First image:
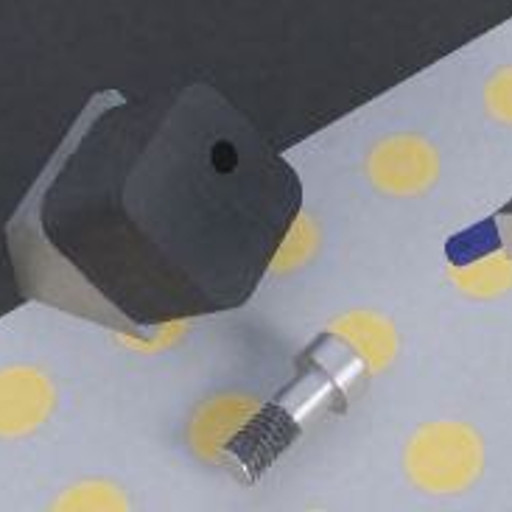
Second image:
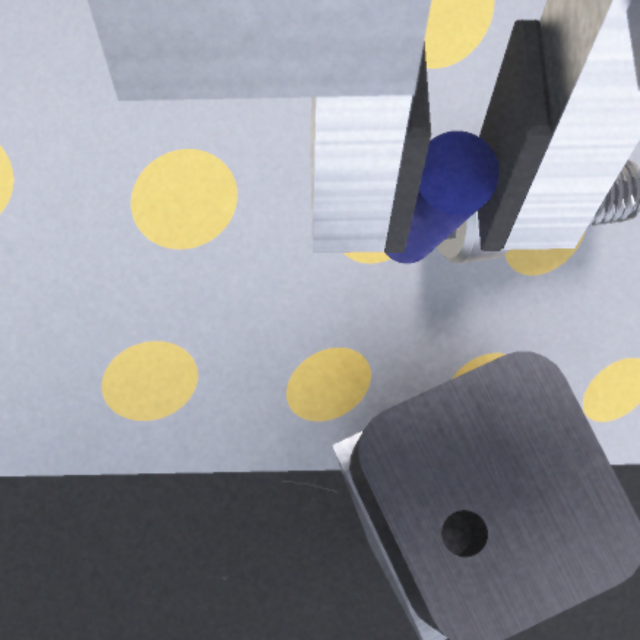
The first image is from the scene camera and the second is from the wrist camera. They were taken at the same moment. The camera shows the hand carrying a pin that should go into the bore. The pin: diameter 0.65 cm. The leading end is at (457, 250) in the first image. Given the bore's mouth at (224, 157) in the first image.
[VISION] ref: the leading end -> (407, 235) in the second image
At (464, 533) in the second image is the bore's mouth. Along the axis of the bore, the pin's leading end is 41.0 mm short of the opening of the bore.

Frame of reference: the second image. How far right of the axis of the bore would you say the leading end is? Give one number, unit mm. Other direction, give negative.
-12.4
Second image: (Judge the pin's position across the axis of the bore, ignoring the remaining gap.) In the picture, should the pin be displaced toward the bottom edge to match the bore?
Yes
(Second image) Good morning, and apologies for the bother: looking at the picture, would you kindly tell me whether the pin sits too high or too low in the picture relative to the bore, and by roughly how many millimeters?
Too high, by 33.3 mm
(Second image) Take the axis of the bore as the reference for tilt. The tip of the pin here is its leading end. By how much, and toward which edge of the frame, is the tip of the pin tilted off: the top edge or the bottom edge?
10° toward the top edge
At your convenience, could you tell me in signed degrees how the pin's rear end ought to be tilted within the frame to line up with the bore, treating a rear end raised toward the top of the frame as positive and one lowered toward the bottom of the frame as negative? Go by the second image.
+10°
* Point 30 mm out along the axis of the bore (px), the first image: (317, 133)
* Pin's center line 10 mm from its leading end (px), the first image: (487, 235)
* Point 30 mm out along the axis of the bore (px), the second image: (506, 531)
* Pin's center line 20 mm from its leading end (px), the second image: (431, 205)
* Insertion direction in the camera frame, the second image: [0.01, 0.16, 0.99]
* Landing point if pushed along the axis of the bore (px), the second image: (378, 317)
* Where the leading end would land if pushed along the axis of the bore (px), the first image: (326, 277)
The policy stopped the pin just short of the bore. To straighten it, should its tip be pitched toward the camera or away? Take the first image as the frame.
Its tip should be pitched toward the camera.
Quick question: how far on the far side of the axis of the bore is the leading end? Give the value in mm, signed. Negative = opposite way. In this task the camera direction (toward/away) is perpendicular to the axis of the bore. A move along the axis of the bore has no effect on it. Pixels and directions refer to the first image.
21.4
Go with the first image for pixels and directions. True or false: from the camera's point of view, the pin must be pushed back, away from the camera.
False
